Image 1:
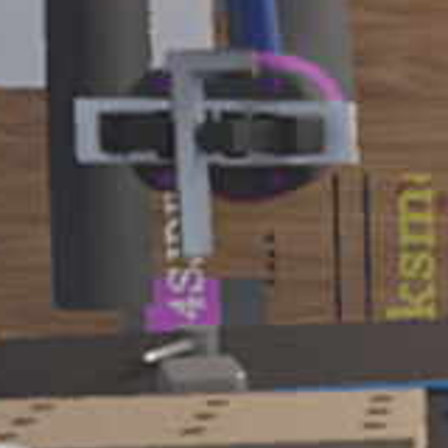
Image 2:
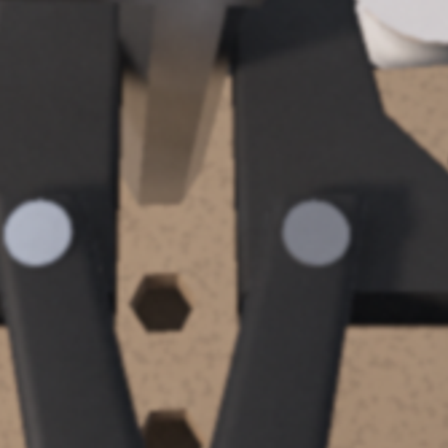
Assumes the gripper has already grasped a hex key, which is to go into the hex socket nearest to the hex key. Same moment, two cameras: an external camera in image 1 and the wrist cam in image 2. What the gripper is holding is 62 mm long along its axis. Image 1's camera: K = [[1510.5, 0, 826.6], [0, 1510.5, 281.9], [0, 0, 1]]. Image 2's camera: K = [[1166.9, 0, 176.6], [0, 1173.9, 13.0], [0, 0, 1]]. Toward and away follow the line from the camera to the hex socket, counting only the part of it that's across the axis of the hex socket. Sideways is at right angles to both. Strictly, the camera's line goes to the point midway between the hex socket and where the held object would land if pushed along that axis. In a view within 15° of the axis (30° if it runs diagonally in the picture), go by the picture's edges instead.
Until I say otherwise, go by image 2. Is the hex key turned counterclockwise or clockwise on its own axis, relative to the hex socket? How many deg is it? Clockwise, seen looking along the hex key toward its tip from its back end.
3 degrees clockwise
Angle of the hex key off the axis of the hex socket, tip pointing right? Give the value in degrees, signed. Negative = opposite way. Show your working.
Tip at [159, 170]
30 mm back along its center line: [172, 77]
If it were straight, that would be at [154, 38]
The difference has a component of 16.1 px right
At about 11.32 px/mm, that's 16.1 / 11.32 = 1.4 mm
Its back end leans asin(1.4 / 30) = 3° that way, so its tip points left
So: -3
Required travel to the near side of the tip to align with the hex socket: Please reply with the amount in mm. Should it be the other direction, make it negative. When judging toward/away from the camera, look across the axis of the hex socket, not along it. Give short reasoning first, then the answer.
Image 2: tip at [159, 170], hex socket at [162, 302]
Image 1: tip at [195, 256], hex socket at [202, 416]
Let g be the gap along the axis, d the offset away from image 2's camera, and s the offset to the right in image 2
s ≈ 0.1 mm
In image 2 it looks 14.2 mm out along the axis: 0.28 g + 0.96 d = 14.2
In image 1 it looks 48.3 mm out along the axis: 0.98 g - 0.21 d + 0.04 s = 48.3
Solving: g = 49.4 mm, d = 0.4 mm
So: +0.4
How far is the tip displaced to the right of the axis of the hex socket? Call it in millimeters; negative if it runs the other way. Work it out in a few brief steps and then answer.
Tip at [159, 170], hex socket at [162, 302]
Gap along the axis ≈ 49.4 mm
Pushed straight in, it lands at [163, 301]
Its miss has a component of 1.0 px right
Scale that way ≈ 6.77 px/mm
Offset = 1.0 / 6.77 = 0.1 mm
So: +0.1
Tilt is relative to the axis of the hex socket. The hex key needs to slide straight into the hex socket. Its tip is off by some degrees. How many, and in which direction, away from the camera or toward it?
7 degrees, away from the camera.
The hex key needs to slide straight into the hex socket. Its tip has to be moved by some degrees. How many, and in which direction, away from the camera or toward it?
7 degrees, toward the camera.
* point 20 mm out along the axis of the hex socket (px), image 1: [200, 352]
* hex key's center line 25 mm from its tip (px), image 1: [190, 173]
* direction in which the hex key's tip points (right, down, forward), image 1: [0.05, 1.00, 0.02]
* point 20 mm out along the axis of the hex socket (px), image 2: [161, 258]
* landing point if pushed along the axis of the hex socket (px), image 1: [201, 416]
